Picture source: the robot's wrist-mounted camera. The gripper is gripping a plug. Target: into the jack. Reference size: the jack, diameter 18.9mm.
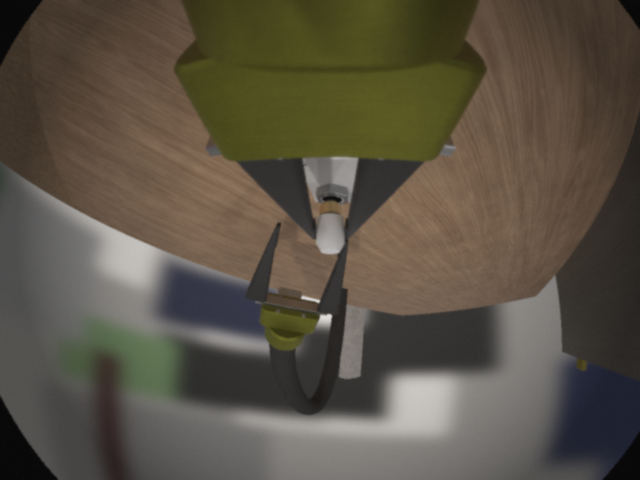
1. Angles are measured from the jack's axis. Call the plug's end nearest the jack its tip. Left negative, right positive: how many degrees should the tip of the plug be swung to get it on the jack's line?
3.3°
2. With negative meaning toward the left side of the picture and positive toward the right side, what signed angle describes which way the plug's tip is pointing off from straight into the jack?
-3.3°
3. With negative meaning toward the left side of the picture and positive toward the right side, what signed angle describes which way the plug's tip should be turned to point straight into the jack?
+3.3°
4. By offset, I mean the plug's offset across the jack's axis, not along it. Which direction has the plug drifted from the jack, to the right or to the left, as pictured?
It has drifted to the left.
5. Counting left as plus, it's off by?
1.4 mm
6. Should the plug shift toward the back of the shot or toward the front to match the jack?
Toward the back
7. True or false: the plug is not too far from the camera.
True
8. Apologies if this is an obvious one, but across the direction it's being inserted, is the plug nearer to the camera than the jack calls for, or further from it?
nearer
